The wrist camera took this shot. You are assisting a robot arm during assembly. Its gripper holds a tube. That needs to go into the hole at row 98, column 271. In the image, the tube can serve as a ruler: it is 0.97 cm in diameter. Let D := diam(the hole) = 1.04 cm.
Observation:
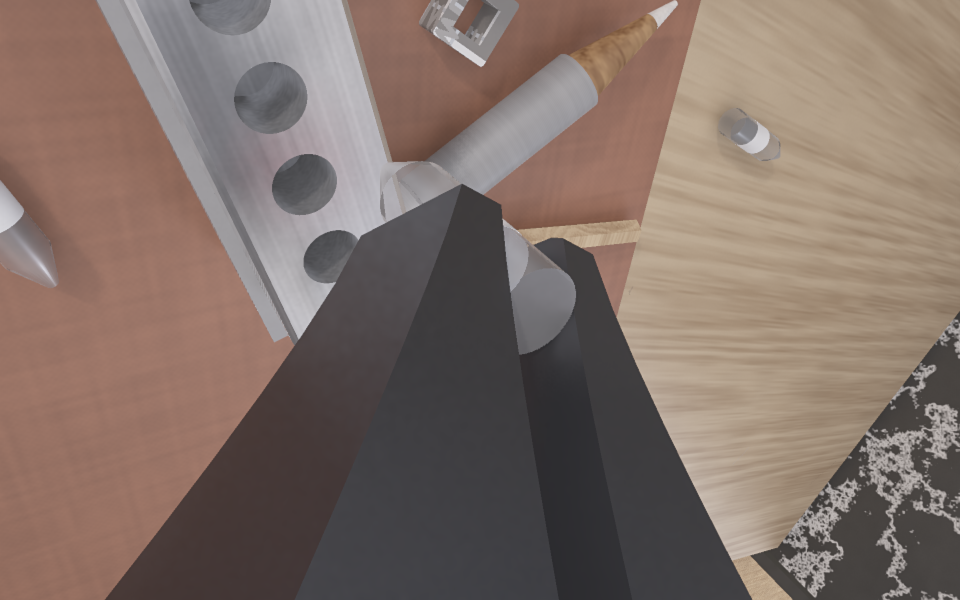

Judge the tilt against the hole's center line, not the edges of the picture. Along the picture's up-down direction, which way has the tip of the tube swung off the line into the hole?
Downward
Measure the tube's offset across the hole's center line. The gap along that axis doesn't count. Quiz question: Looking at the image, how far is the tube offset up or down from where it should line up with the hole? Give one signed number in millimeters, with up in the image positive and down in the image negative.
-4.3 mm
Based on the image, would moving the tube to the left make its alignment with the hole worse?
No
